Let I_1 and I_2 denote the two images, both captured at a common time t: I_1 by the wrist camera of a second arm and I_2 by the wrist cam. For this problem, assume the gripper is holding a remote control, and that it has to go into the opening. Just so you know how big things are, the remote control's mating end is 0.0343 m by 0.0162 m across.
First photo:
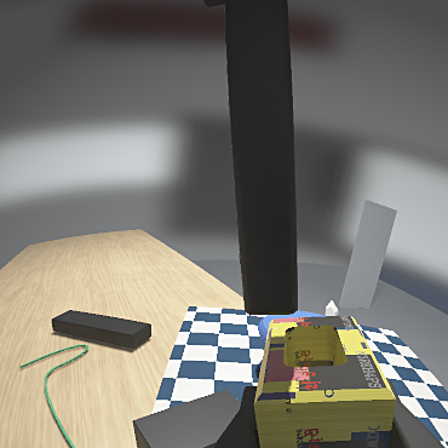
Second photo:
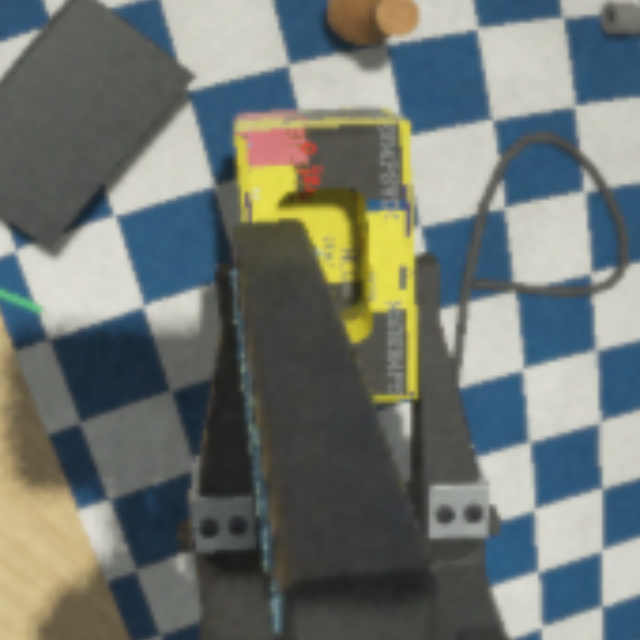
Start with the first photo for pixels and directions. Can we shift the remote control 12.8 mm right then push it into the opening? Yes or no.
No. Tilt the remote control's tail end 3° left and 4° farther from the camera, pivoting on its leading end. Then make that move, and guide it straight in.

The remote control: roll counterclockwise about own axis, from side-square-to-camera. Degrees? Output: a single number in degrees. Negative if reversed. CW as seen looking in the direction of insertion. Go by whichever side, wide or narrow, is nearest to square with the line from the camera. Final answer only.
-4
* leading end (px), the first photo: (273, 298)
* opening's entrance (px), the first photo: (313, 343)
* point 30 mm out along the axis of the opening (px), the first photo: (309, 261)
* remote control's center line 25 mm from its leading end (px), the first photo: (270, 227)
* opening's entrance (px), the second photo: (325, 267)
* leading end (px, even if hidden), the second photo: (273, 291)
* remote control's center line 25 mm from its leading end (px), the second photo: (282, 332)
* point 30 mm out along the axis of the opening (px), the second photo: (335, 302)
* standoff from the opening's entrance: 17.8 mm
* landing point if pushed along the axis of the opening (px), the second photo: (271, 271)
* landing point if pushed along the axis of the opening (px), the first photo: (278, 345)

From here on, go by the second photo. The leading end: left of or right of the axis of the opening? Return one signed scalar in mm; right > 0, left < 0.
-12.7

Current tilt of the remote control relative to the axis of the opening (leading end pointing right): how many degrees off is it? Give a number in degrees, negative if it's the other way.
-3

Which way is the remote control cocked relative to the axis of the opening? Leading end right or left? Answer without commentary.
left
